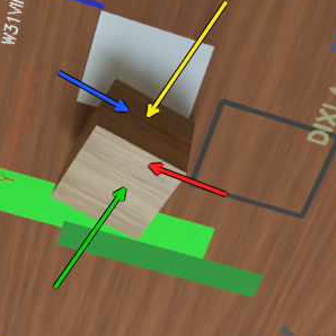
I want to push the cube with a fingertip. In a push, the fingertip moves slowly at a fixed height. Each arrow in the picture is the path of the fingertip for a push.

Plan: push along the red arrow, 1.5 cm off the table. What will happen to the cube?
It slides along with almost no turn.
